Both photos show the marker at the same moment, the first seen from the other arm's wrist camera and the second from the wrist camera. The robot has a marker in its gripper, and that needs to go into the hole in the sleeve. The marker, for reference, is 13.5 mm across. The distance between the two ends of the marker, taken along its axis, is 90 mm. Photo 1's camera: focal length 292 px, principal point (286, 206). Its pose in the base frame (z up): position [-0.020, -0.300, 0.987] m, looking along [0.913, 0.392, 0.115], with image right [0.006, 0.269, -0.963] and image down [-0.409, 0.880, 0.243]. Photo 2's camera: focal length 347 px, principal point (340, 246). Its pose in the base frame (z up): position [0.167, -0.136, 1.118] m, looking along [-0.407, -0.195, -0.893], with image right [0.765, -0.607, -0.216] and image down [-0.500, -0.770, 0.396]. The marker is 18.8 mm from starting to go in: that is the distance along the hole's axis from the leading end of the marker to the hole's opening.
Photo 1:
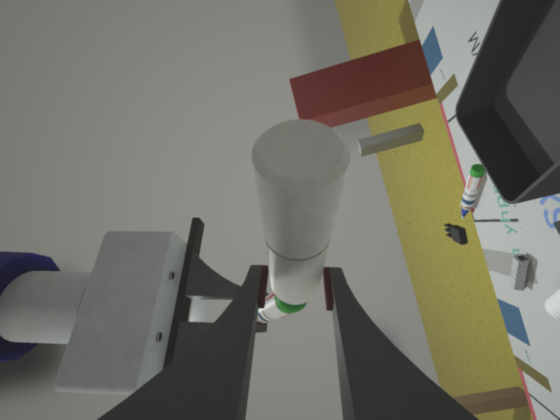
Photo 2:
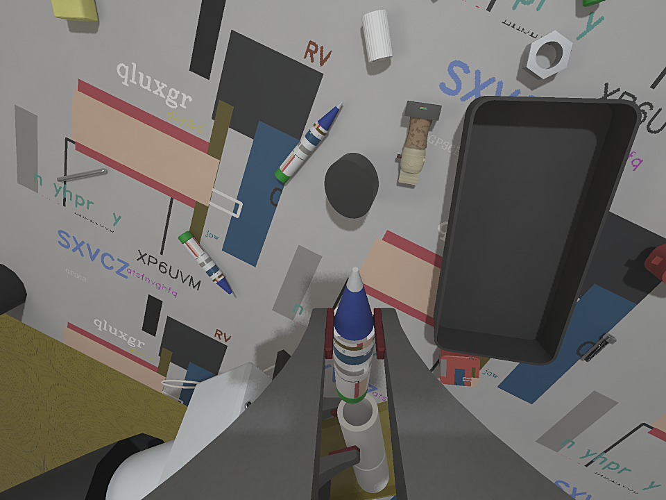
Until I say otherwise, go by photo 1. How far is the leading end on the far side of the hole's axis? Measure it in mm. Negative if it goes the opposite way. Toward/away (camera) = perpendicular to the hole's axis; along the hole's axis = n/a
0.0

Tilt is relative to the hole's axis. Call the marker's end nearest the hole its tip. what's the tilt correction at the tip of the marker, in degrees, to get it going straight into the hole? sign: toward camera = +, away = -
-8°

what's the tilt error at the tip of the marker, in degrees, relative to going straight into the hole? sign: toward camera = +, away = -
+8°

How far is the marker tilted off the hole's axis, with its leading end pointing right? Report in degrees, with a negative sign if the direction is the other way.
+16
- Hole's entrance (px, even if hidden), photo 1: (295, 279)
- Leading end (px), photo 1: (294, 295)
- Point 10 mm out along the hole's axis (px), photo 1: (294, 288)
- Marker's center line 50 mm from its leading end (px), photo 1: (269, 309)
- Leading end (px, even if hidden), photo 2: (351, 387)
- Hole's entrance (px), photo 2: (357, 410)
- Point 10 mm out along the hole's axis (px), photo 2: (354, 398)
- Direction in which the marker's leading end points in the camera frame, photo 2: [0.02, 0.62, 0.79]
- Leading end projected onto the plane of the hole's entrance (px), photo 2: (357, 410)
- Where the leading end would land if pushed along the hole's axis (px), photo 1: (294, 279)

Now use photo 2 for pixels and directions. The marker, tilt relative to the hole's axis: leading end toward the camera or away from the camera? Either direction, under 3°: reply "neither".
Away

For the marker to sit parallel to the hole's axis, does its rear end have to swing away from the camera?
Yes
